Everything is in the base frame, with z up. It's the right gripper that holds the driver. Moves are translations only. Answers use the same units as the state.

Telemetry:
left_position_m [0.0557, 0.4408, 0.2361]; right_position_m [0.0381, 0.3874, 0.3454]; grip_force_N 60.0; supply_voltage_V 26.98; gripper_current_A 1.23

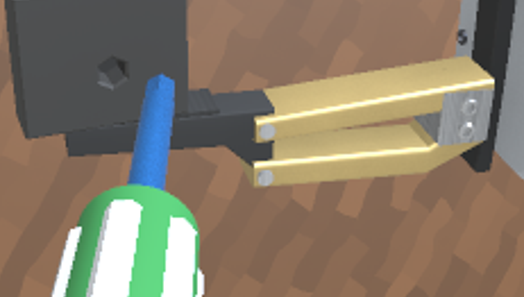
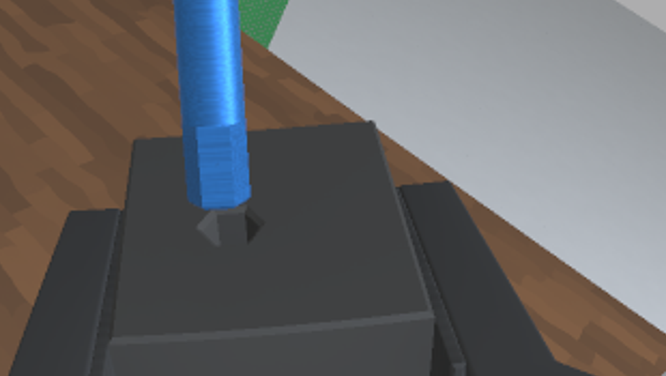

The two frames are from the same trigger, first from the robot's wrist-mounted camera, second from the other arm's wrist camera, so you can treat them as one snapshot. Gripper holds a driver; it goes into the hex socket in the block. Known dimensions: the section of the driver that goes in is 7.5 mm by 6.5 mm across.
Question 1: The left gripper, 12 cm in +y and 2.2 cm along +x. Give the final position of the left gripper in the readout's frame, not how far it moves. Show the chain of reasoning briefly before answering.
Now at [0.0557, 0.4408, 0.2361]
Move by [0.0220, 0.1200, 0.0000]
x: 0.0557 + 0.0220 = 0.0777
y: 0.4408 + 0.1200 = 0.5608
z: 0.2361 + 0.0000 = 0.2361
=> [0.0777, 0.5608, 0.2361]
